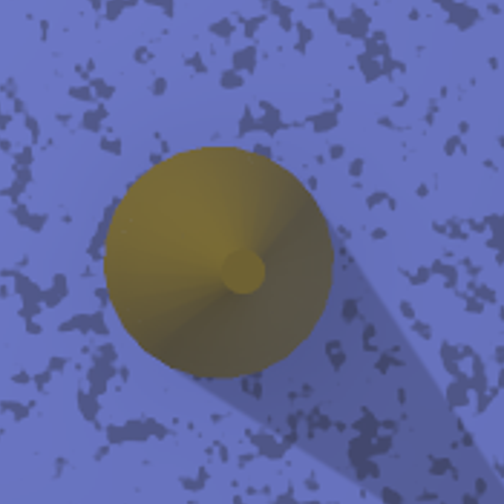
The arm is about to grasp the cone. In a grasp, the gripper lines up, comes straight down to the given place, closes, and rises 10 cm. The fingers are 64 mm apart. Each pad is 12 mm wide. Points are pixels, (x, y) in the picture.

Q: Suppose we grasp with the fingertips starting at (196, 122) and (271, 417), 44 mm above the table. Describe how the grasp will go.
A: It's held firmly, and lifts cleanly.
